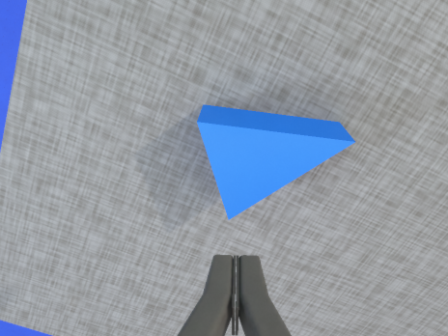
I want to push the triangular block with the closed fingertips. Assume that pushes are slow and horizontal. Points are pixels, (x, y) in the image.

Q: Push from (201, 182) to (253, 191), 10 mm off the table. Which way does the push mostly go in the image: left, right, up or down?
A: right

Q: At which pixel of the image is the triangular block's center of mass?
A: (258, 151)

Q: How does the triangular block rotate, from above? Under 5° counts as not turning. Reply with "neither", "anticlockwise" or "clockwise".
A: anticlockwise
